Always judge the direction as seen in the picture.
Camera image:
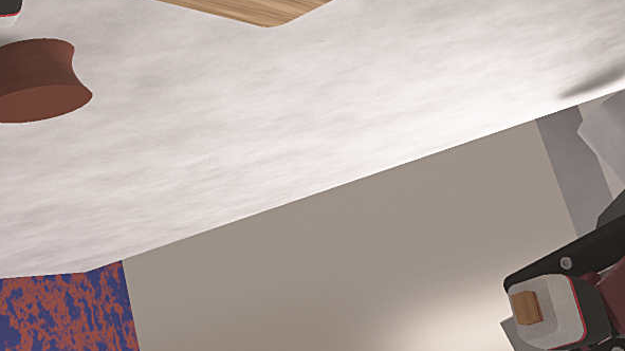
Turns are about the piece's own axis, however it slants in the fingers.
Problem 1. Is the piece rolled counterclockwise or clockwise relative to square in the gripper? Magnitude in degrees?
clockwise, 8°
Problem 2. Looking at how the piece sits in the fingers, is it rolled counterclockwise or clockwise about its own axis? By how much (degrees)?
clockwise, 8°
